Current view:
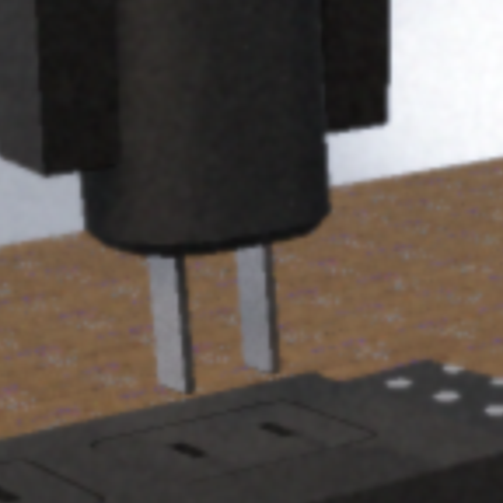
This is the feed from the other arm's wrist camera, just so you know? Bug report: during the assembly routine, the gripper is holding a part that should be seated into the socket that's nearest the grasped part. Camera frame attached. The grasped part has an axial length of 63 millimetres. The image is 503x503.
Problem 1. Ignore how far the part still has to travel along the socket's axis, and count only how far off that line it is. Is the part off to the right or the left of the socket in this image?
The left
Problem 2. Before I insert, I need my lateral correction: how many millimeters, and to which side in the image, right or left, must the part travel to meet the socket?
1.0 mm, right
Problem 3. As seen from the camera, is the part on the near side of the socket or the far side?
far
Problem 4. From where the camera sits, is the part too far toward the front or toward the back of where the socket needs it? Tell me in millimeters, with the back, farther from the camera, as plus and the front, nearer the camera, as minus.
+5.1 mm
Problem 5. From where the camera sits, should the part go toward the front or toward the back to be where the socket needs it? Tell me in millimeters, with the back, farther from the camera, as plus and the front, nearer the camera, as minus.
-5.1 mm
